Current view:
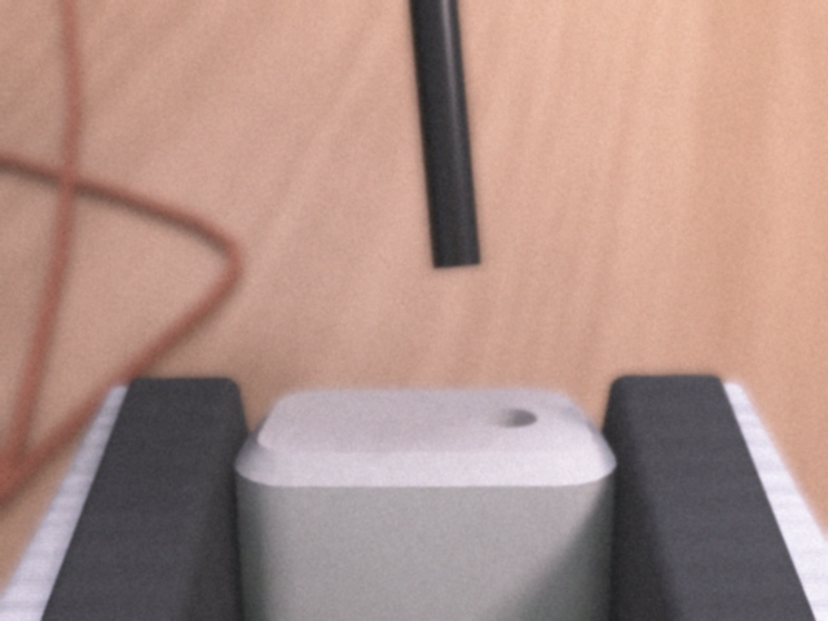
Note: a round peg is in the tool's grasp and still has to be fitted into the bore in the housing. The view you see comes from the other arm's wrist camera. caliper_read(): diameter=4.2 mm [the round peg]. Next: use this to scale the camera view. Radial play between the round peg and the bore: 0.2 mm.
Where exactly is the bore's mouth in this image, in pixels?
(508, 417)

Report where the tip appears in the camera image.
(457, 267)

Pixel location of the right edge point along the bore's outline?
(537, 418)

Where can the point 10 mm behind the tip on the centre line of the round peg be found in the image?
(446, 144)

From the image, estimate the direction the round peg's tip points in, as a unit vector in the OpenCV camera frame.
[0.09, 0.99, 0.06]

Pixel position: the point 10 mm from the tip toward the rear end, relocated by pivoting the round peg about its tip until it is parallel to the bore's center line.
(457, 143)

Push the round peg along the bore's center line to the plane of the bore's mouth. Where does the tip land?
(456, 400)

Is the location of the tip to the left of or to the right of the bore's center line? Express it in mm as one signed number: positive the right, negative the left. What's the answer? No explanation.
-4.2

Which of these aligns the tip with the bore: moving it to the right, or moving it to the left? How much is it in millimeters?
4.2 mm right

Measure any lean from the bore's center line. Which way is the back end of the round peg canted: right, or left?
It's canted left.

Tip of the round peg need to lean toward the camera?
No

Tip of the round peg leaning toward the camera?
Yes

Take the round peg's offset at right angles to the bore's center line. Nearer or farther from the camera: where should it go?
nearer

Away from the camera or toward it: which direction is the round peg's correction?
Toward the camera.

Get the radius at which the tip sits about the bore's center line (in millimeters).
5.8
